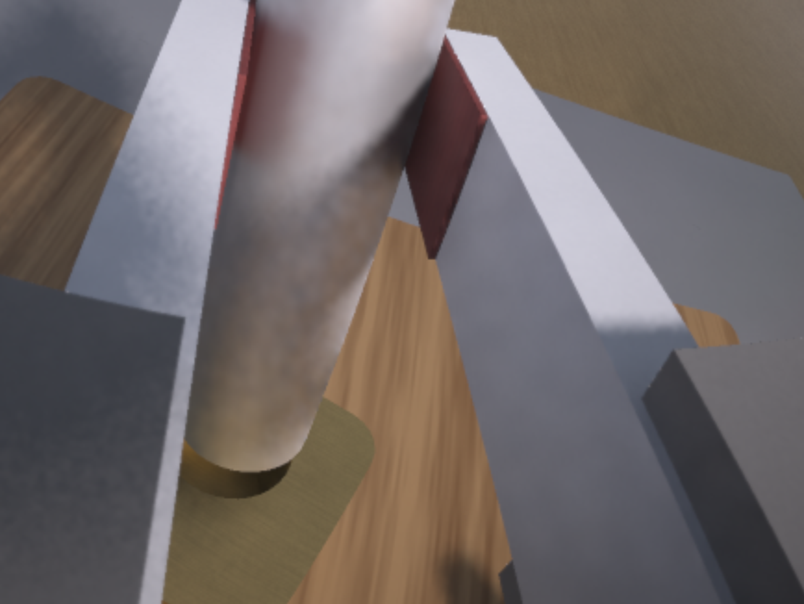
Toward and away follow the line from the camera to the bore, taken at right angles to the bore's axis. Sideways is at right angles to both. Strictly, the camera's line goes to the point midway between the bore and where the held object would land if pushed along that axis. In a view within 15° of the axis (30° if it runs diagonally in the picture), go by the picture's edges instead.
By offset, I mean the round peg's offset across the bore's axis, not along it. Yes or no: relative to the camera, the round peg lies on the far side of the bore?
No

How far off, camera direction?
1 mm too close to the camera.

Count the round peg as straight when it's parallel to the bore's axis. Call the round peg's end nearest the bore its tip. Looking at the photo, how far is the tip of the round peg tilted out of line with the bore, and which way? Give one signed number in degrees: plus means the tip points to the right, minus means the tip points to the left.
10°

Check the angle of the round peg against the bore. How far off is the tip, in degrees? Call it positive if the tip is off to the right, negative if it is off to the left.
+10°

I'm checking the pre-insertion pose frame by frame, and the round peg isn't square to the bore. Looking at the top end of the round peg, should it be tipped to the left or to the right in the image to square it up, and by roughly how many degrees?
To the right, about 10°

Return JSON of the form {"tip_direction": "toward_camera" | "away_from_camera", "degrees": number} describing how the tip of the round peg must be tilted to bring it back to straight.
{"tip_direction": "away_from_camera", "degrees": 6}
